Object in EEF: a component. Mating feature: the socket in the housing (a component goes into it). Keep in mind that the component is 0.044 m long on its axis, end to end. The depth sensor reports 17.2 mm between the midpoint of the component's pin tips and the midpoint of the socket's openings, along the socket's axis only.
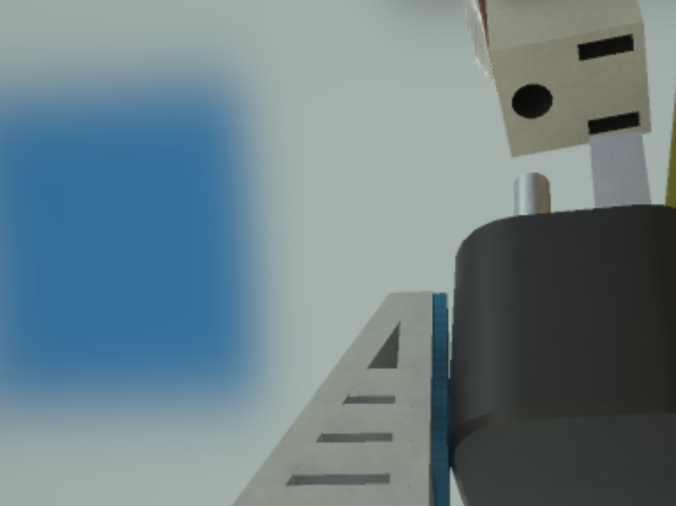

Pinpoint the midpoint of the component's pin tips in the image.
x=576, y=178
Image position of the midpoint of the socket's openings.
x=573, y=93
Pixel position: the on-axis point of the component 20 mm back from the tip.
x=584, y=297
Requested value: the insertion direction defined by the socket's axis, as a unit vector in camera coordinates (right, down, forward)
[0.01, -0.72, 0.69]
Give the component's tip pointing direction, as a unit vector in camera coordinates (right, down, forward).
[0.06, -0.77, 0.63]
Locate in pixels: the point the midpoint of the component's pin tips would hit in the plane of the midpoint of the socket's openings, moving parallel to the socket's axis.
x=564, y=102
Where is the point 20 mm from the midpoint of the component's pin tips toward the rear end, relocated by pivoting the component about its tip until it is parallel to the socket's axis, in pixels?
x=594, y=288
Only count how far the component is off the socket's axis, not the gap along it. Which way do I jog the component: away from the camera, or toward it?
toward
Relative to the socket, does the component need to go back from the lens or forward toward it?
Forward toward the lens, 1.2 mm.
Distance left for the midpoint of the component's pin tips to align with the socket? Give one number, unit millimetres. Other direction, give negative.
-1.5
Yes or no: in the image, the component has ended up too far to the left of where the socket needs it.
Yes
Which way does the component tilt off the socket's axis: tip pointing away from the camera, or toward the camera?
toward
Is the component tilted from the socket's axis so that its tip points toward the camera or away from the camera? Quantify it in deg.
4 deg toward
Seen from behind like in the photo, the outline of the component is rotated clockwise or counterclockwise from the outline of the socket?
clockwise
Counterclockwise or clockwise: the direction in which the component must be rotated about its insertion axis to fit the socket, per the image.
counterclockwise
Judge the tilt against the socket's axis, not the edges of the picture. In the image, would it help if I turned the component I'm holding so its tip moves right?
No
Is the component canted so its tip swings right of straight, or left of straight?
Right
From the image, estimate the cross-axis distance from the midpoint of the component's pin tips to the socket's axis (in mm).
1.9
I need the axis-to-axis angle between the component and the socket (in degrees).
5
